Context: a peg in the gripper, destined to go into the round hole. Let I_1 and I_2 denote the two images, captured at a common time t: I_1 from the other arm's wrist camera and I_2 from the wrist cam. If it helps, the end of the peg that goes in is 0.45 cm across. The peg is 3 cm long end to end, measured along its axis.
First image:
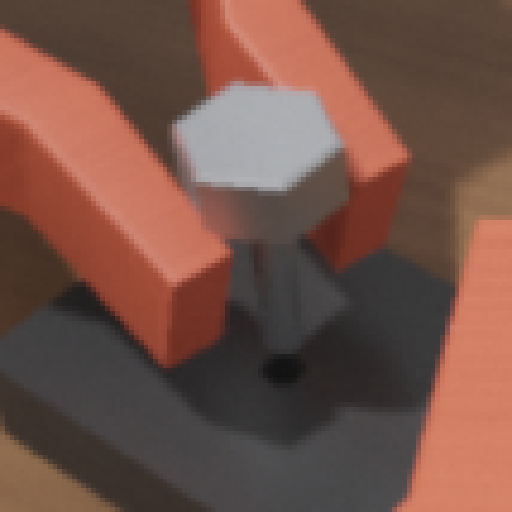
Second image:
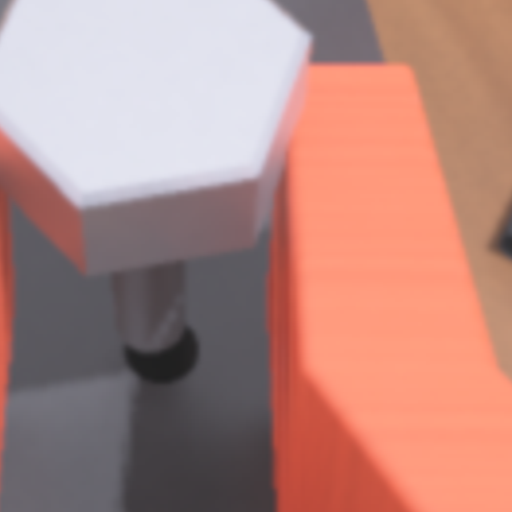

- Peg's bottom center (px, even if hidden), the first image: (284, 341)
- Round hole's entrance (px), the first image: (283, 369)
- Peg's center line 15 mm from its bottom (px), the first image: (271, 242)
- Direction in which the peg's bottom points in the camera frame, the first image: [-0.03, 0.65, 0.76]
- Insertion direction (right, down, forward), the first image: [-0.01, 0.65, 0.76]
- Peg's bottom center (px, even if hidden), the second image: (150, 322)
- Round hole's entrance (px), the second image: (161, 349)
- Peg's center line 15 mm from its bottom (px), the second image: (145, 205)
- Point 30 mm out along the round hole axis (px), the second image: (164, 102)
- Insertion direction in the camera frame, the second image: [0.01, 0.44, 0.90]
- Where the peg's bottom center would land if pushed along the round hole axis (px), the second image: (150, 349)
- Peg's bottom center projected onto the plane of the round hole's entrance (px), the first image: (288, 366)

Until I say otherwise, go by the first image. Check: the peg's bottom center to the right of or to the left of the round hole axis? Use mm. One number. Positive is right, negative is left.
0.7

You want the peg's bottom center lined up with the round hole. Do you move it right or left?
Left

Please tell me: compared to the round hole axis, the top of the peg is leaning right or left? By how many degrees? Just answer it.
Right, 1°

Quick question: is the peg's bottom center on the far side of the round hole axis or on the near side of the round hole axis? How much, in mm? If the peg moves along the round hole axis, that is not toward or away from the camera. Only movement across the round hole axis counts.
Far side, 0.4 mm

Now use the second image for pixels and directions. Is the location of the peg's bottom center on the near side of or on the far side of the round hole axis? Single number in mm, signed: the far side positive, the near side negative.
0.0
